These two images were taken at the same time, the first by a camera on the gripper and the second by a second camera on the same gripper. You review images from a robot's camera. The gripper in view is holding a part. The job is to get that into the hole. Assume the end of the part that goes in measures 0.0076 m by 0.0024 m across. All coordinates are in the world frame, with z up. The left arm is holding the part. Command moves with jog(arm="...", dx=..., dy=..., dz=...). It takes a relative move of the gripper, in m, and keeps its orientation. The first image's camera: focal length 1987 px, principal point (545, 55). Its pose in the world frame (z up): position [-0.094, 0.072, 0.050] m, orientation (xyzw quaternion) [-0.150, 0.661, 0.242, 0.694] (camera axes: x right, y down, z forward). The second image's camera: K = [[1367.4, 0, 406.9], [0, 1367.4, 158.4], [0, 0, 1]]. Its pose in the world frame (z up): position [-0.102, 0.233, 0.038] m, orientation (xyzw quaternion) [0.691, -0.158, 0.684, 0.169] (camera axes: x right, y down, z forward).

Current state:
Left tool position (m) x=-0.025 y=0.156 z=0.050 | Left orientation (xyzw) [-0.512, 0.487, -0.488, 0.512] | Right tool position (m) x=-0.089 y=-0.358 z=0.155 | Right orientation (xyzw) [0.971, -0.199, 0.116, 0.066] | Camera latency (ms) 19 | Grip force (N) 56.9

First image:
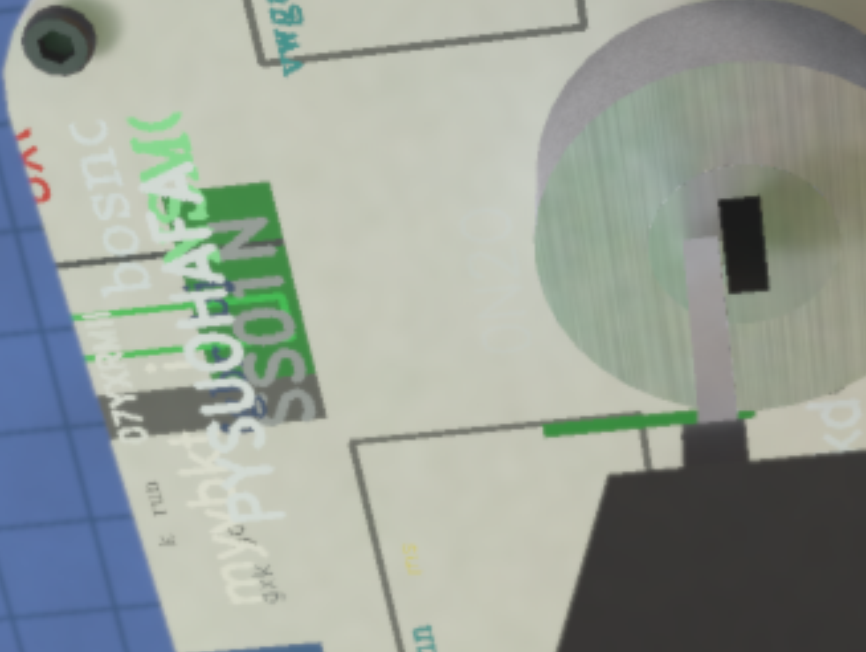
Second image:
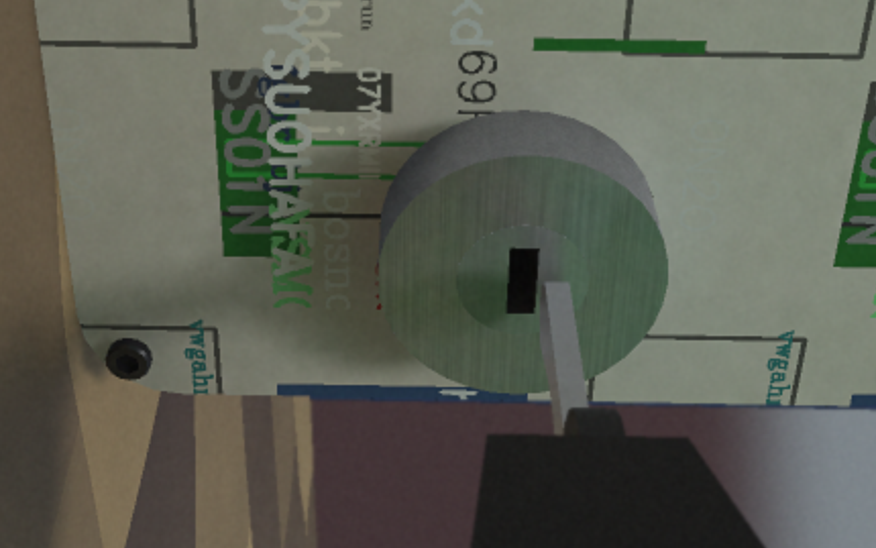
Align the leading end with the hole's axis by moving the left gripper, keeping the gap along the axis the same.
jog(arm="left", dx=0.000, dy=0.001, dz=-0.003)
